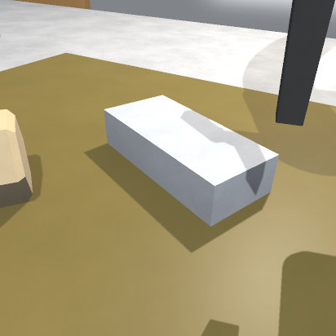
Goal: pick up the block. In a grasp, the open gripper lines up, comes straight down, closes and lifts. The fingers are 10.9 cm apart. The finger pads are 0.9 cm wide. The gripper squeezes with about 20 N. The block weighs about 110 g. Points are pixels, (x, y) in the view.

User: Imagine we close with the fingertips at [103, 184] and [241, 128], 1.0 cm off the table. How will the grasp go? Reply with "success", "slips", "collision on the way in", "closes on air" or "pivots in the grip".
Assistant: success
